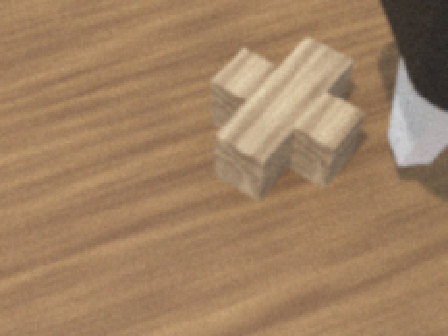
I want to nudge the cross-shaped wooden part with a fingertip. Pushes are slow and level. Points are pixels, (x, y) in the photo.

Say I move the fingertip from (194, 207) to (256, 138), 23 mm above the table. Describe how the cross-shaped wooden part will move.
It slides along with almost no turn.
